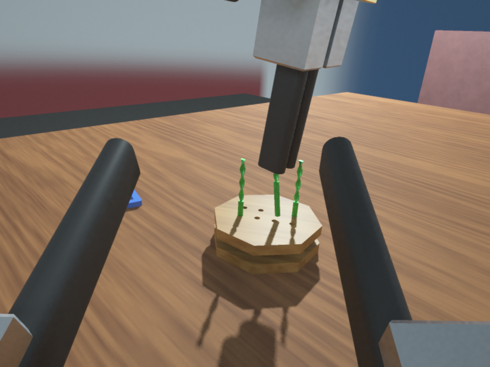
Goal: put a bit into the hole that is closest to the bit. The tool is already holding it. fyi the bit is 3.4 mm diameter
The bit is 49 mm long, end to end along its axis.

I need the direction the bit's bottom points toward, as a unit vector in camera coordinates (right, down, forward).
[0.06, 0.95, 0.29]
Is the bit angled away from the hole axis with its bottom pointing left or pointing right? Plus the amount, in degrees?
right, 7 degrees
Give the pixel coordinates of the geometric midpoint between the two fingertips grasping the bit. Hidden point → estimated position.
[276, 165]
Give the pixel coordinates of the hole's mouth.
[274, 220]
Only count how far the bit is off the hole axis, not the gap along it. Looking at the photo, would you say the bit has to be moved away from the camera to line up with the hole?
No
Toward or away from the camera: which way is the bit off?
Away from the camera
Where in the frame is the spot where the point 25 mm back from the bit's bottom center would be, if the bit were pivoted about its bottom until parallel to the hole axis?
[281, 178]
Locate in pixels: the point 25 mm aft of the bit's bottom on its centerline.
[276, 176]
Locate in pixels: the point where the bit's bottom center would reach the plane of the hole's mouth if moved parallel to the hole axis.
[277, 219]
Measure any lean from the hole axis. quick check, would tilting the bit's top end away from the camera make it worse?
yes
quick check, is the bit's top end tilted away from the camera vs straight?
yes
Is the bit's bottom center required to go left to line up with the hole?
yes
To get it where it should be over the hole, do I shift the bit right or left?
left
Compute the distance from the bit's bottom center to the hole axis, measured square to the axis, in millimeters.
3.0 mm
